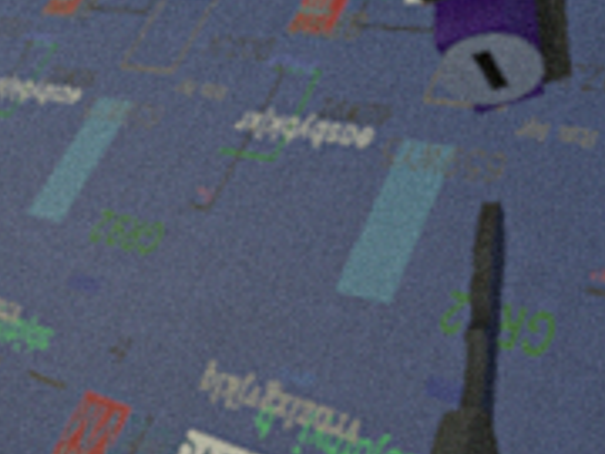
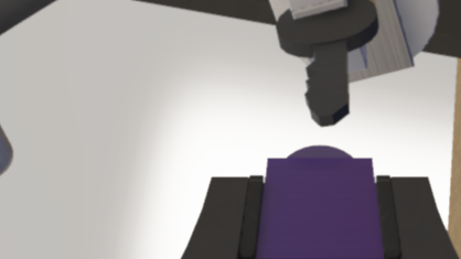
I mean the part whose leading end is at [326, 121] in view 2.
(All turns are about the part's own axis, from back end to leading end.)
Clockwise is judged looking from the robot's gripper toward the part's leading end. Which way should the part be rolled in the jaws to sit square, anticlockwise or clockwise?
clockwise
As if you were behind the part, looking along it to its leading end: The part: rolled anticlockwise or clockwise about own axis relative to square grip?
anticlockwise
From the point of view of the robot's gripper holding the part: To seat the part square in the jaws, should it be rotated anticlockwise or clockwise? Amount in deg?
7.0° clockwise
